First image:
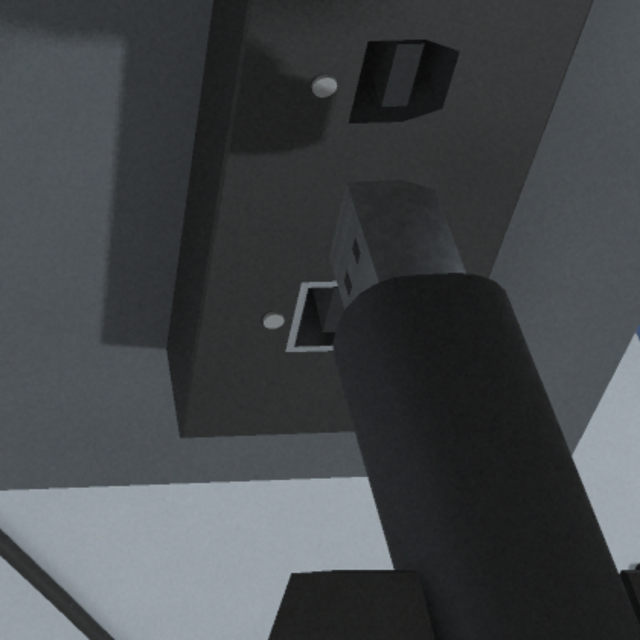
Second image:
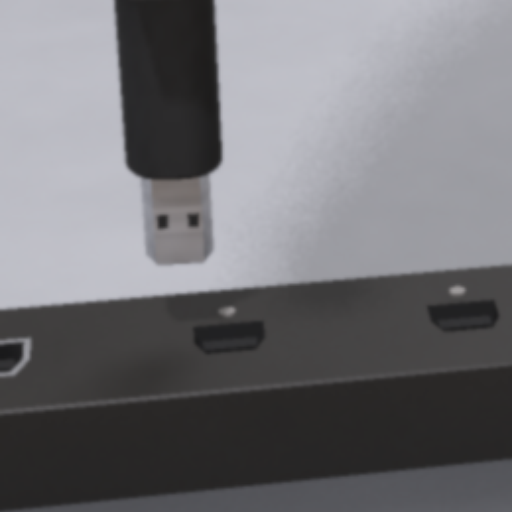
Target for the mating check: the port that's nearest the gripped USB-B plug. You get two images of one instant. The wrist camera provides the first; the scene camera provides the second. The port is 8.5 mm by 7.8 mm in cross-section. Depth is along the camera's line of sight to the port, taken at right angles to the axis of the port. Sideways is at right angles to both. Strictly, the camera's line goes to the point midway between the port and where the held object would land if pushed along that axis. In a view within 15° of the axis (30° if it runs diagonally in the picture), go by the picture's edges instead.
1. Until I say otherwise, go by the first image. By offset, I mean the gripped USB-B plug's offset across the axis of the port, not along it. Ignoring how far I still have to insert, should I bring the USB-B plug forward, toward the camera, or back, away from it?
I should bring it forward.

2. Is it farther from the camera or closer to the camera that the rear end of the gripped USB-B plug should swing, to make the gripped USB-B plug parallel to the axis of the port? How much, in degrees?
Farther, 1°

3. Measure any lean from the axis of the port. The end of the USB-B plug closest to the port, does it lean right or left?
It leans left.

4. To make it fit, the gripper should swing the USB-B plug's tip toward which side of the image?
Right

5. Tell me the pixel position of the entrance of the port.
(404,82)

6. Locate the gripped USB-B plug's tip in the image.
(381,216)

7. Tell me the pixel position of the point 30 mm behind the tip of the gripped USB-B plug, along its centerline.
(483,514)

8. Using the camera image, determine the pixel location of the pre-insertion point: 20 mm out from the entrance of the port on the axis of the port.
(461,255)

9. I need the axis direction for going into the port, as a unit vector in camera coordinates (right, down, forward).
[-0.05, -0.79, 0.61]

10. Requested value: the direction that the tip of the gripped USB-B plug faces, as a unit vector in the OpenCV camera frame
[-0.07, -0.77, 0.63]

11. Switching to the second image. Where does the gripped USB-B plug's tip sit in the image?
(179,251)

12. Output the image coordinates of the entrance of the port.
(229,337)

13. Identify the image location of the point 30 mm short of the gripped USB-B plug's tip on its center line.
(165,14)

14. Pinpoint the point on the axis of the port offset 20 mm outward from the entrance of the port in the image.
(216,185)

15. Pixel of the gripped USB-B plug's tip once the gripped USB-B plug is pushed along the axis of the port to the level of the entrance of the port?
(187,330)

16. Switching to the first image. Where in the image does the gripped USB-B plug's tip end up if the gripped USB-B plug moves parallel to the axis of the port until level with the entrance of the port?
(356,129)

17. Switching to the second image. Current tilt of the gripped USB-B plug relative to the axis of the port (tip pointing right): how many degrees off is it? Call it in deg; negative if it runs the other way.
-2

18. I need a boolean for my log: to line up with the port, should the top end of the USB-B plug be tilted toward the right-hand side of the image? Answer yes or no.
no

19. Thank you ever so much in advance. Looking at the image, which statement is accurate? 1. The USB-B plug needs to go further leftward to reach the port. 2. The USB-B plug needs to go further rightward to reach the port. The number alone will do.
2

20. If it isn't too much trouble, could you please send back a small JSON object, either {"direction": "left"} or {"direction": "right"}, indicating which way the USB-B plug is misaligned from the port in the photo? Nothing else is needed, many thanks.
{"direction": "left"}

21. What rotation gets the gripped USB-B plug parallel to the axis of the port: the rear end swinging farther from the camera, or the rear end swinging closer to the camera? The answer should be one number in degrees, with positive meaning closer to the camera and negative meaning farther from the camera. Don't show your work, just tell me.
-1

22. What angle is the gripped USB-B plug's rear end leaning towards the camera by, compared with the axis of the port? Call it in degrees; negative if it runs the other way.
1
